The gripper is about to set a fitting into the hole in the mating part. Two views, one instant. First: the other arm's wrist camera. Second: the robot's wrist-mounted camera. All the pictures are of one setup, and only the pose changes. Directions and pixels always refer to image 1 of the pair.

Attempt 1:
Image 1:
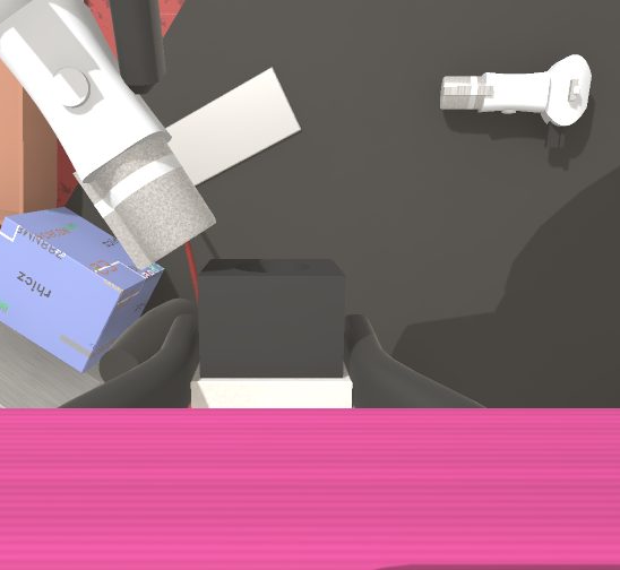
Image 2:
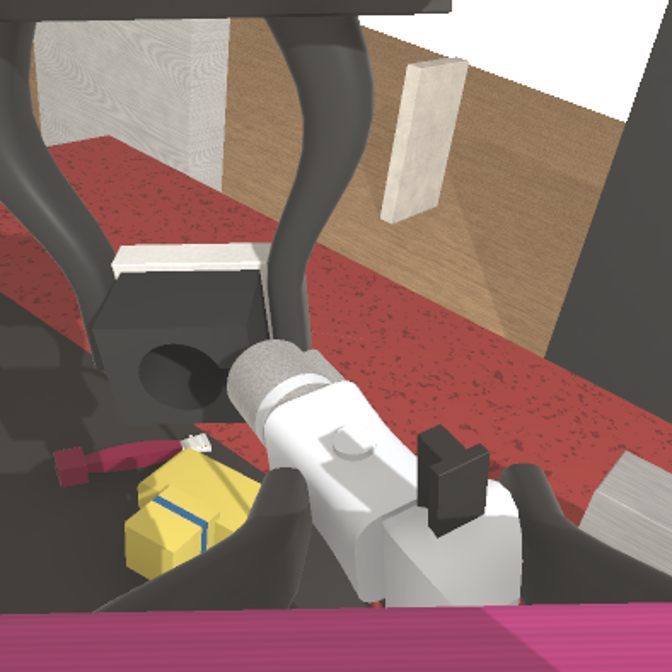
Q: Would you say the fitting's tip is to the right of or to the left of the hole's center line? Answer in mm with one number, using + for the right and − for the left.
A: -16.6
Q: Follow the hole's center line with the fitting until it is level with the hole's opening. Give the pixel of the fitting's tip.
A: [185, 269]
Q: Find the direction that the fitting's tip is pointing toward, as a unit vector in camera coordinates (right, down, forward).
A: [0.53, 0.83, 0.15]

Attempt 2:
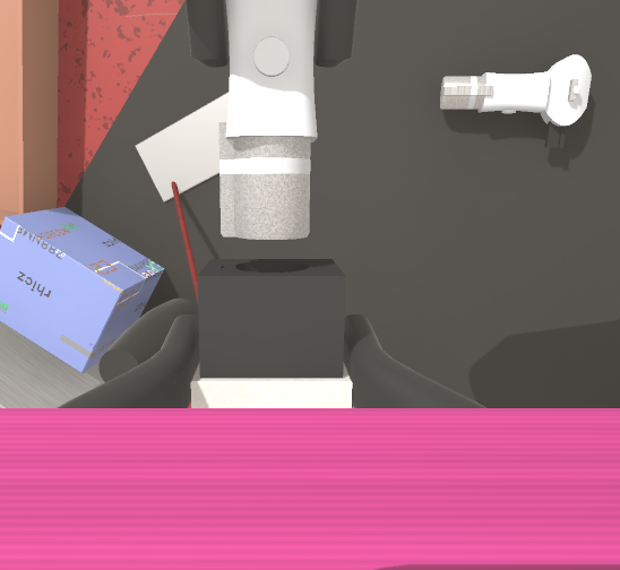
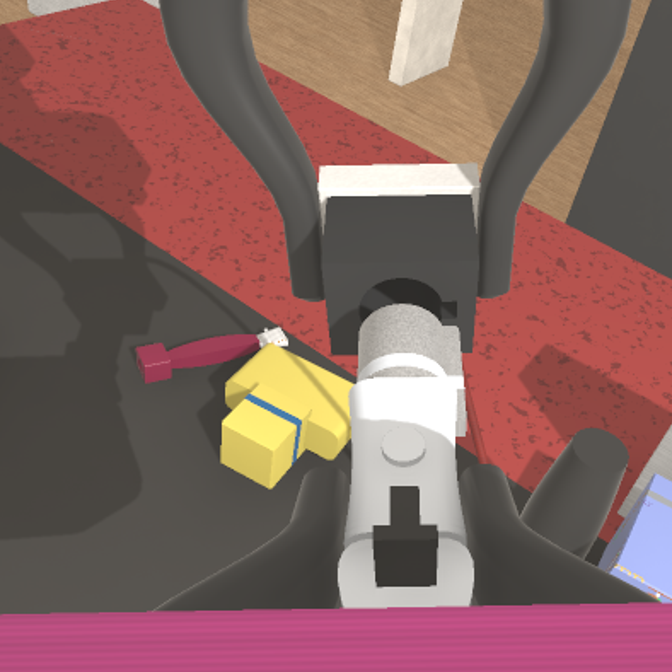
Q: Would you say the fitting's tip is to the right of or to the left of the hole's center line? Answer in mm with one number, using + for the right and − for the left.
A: 0.0
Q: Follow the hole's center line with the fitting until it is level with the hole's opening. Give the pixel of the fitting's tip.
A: [271, 266]
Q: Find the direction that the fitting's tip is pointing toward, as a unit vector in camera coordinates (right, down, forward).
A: [0.00, 0.98, 0.19]
